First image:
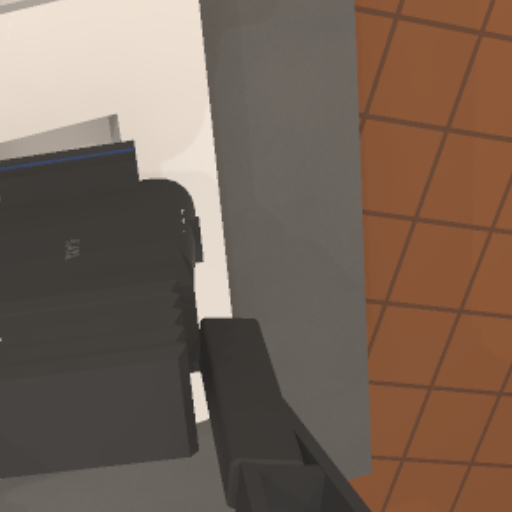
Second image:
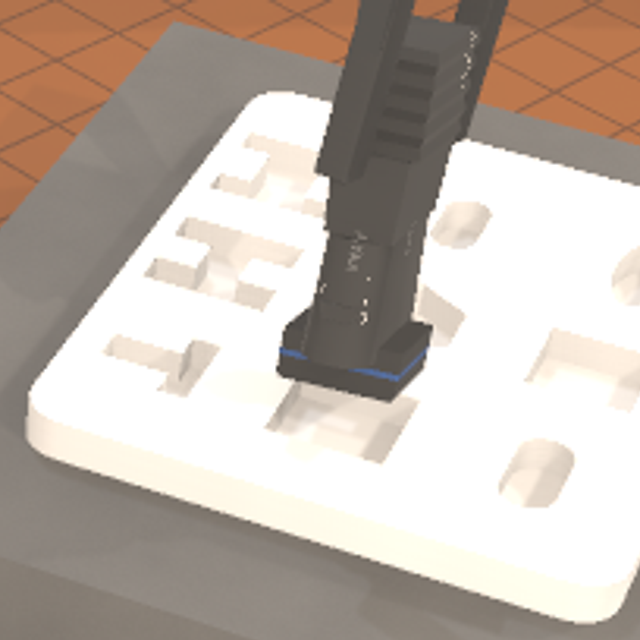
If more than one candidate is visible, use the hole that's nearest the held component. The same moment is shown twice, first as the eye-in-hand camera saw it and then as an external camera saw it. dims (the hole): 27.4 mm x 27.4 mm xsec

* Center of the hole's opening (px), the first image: [64, 193]
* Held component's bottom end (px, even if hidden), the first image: [76, 209]
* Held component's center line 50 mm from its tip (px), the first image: [72, 340]
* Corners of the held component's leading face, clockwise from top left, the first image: [3, 160], [130, 141], [146, 255], [26, 272]
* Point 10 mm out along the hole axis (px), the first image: [76, 208]
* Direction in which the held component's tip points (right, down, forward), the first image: [0.04, -0.56, 0.82]
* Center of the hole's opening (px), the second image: [342, 414]
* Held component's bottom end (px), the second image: [349, 375]
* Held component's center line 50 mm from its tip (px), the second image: [395, 144]
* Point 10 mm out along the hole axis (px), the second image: [350, 376]
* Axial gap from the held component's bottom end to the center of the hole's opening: 10.2 mm
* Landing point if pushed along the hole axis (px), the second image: [342, 414]
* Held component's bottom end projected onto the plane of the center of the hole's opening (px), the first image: [64, 193]
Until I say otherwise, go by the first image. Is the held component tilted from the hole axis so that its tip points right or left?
Right
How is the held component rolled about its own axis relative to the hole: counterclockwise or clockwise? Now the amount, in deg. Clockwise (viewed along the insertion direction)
0°
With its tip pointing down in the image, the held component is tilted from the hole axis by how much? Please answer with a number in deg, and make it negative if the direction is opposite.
-6
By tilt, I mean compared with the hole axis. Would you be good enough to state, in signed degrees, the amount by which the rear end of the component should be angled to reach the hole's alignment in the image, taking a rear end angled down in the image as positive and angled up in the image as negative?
-6°
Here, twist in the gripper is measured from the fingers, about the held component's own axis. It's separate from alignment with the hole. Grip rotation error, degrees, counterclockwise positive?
+10°
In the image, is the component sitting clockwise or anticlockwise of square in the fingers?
anticlockwise
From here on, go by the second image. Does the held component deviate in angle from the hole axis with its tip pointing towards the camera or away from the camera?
Towards
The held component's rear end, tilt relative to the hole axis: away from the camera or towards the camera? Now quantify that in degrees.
Away, 16°
